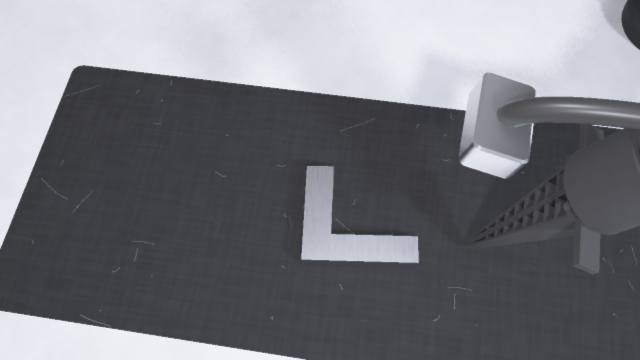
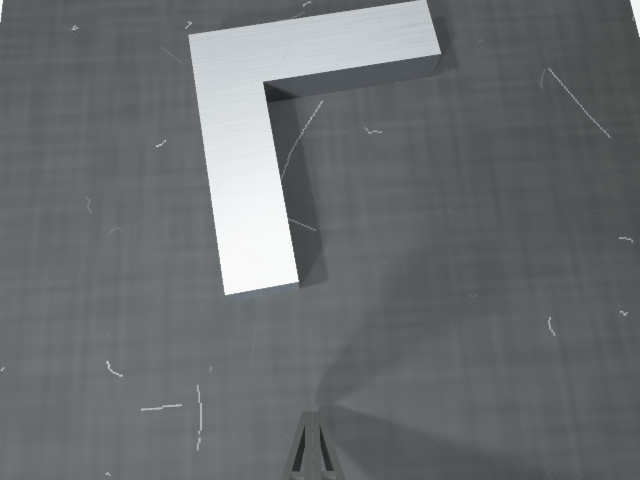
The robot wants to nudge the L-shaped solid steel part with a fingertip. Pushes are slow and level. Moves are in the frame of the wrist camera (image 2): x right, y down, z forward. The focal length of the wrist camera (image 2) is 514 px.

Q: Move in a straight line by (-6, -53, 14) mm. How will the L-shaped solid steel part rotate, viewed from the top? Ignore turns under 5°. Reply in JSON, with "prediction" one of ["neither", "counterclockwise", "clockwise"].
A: {"prediction": "neither"}

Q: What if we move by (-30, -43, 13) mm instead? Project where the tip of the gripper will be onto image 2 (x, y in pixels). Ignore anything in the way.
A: (216, 268)

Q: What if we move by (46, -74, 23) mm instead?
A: (450, 170)
